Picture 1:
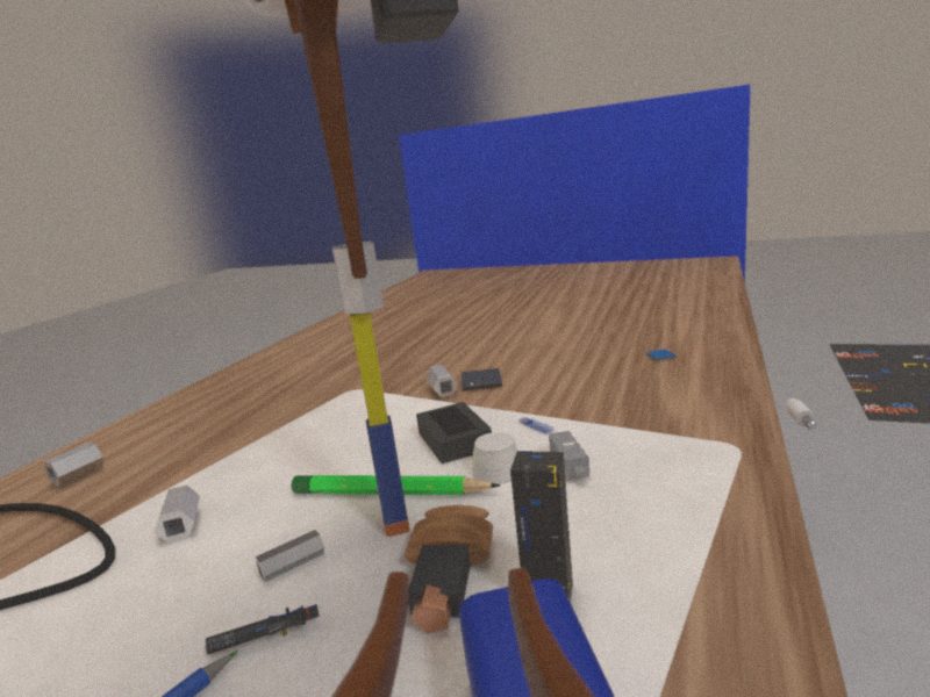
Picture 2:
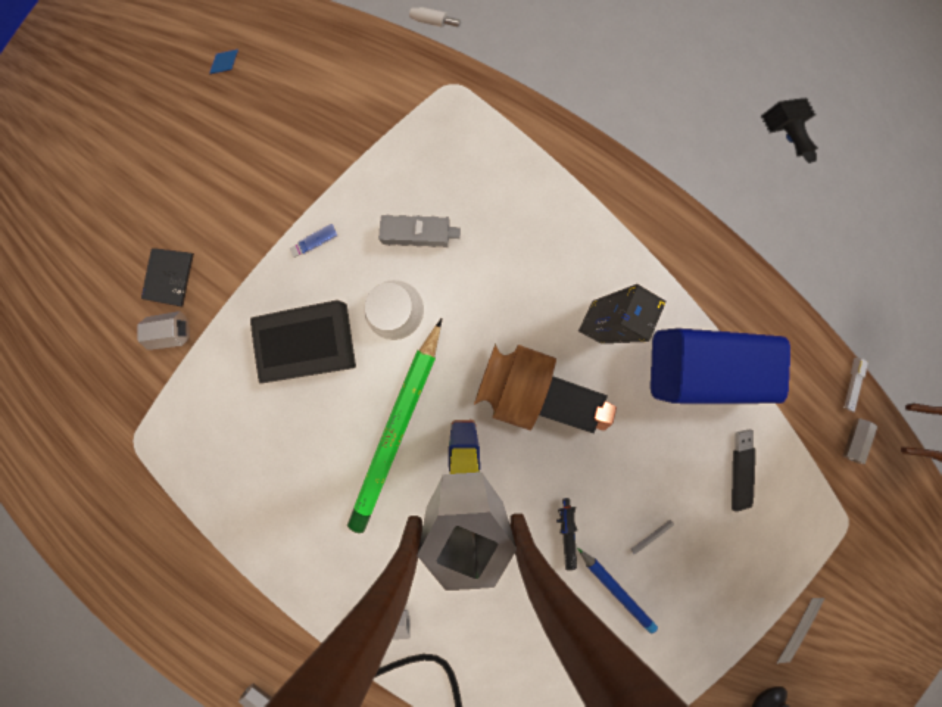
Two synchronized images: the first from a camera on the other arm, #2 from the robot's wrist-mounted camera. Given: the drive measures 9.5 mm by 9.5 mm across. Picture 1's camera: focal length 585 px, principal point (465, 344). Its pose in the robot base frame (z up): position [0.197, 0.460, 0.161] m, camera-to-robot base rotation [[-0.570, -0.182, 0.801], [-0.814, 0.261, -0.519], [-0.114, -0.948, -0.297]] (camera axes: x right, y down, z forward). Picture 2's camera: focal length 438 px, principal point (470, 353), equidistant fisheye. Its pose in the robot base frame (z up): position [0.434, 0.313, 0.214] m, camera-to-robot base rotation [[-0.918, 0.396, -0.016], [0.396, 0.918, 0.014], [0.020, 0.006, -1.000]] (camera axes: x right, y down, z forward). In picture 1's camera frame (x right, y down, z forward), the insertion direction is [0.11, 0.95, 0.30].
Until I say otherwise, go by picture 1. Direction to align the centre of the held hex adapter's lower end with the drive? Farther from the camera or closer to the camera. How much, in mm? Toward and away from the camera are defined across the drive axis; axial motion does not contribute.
0.2 mm closer
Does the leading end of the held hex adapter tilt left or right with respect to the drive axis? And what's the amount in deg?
0.0°
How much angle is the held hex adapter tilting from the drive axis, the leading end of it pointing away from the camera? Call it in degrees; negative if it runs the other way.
+0.6
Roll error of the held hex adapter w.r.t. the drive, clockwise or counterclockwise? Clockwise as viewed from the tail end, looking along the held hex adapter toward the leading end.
clockwise
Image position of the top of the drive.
(359, 312)
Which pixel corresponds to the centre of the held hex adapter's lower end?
(363, 308)
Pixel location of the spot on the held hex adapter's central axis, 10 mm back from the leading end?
(359, 288)
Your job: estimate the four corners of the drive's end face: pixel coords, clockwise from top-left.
(349, 311), (368, 308), (370, 312), (349, 316)
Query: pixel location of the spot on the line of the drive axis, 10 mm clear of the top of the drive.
(355, 291)
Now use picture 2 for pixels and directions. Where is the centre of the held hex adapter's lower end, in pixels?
(464, 504)
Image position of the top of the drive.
(465, 510)
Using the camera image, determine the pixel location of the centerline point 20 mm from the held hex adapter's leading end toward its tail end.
(466, 534)
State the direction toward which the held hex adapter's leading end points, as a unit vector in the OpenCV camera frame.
[-0.03, -0.01, 1.00]
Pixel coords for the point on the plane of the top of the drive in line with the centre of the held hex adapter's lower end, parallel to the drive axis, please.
(464, 502)
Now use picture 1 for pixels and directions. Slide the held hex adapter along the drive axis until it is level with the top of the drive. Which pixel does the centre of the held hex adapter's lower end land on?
(363, 311)
